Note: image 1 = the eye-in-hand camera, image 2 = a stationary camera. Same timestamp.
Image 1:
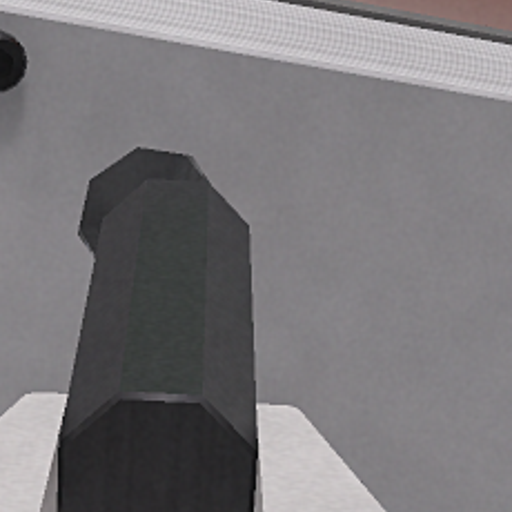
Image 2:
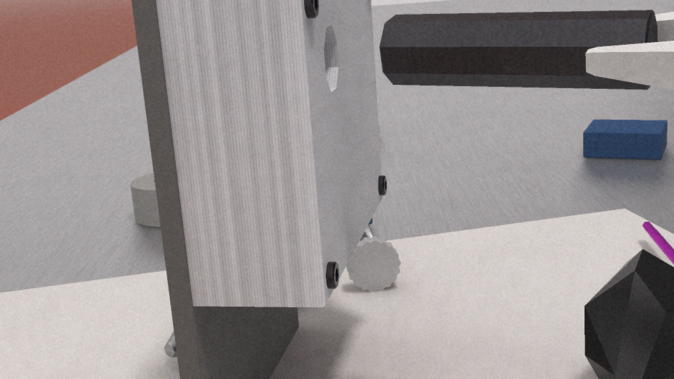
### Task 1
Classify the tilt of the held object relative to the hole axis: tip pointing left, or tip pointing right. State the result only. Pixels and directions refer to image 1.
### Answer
Right
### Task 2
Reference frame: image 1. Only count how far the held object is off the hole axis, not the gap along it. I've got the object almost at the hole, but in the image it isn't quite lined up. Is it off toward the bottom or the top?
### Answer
top
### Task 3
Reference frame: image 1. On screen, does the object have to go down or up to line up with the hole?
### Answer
Down
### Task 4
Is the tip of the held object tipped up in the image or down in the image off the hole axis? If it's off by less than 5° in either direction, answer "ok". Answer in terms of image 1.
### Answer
ok
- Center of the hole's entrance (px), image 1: (149, 217)
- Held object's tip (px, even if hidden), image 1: (174, 249)
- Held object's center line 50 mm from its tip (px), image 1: (158, 452)
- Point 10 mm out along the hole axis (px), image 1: (171, 249)
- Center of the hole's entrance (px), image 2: (331, 58)
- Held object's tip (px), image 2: (392, 49)
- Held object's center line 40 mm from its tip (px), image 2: (570, 49)
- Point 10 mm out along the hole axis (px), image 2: (374, 56)
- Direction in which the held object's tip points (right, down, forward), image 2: [-0.89, -0.07, 0.44]
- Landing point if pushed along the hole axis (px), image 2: (330, 52)
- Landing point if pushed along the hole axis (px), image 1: (142, 202)
